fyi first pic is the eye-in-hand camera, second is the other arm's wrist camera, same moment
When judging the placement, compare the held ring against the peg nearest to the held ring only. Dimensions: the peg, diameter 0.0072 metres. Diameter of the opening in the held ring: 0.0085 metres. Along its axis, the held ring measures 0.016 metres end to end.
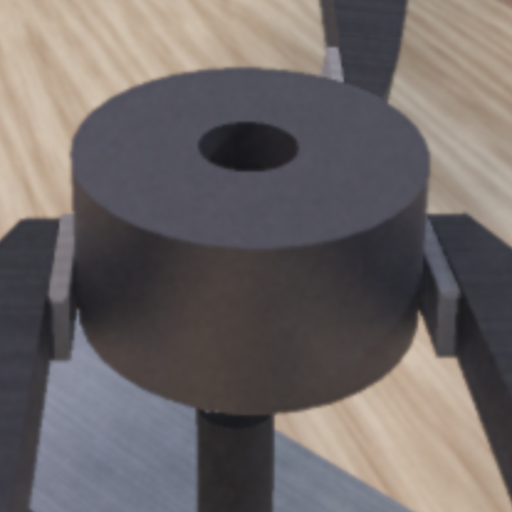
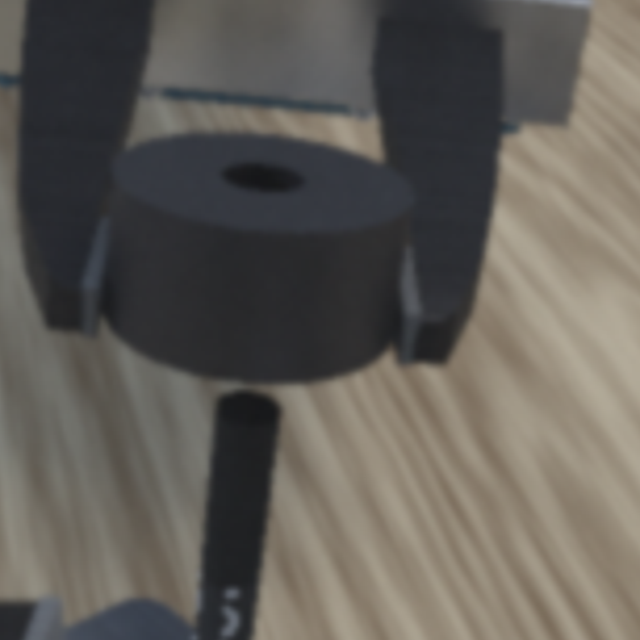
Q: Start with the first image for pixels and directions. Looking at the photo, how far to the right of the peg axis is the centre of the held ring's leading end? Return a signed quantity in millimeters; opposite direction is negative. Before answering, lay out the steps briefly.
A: Bottom at (246,300), peg at (235,404)
Gap along the axis ≈ 10.7 mm
Pushed straight on, it lands at (245,404)
Its miss has a component of 10.7 px right
Scale that way ≈ 10.96 px/mm
Offset = 10.7 / 10.96 = 1.0 mm
Final answer: 1.0
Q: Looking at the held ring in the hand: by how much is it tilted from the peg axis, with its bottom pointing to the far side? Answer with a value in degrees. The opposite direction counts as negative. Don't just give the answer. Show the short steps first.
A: Bottom at (246,300)
10 mm back along its center line: (247,203)
If it were straight, that would be at (246,197)
The difference has a component of 5.4 px to the near side
At about 5.16 px/mm, that's 5.4 / 5.16 = 1.0 mm
Its tail end leans asin(1.0 / 10) = 6° that way, so its bottom points to the far side
Final answer: 6
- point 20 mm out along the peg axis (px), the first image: (235,204)
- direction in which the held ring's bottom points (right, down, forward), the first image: [0.02, 0.92, 0.39]
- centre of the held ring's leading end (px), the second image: (248,320)
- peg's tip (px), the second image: (248,407)
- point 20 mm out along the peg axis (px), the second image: (266,241)
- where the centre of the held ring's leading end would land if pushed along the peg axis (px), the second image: (239,406)
